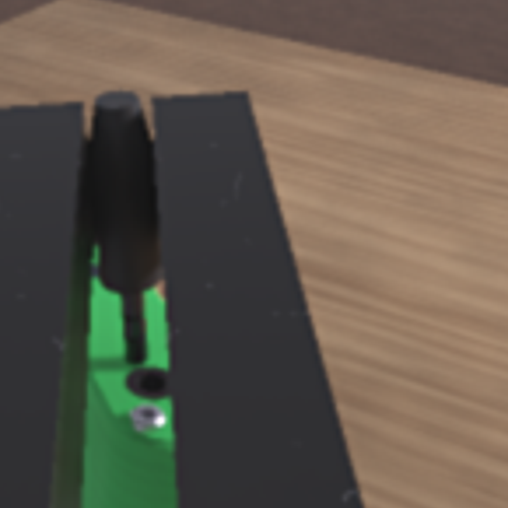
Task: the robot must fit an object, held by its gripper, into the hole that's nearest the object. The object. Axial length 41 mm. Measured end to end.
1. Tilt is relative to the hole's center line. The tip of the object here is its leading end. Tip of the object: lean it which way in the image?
Left

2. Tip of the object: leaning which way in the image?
Right

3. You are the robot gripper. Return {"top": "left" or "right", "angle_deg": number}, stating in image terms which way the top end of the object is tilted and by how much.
{"top": "left", "angle_deg": 7.5}

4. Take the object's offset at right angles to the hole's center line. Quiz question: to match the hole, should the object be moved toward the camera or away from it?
Toward it

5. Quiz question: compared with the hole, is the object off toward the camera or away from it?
Away from it

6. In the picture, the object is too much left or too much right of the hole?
Too much left

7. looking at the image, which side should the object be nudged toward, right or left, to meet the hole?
right

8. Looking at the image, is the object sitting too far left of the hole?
Yes

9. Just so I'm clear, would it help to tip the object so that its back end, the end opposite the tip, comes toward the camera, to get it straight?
No
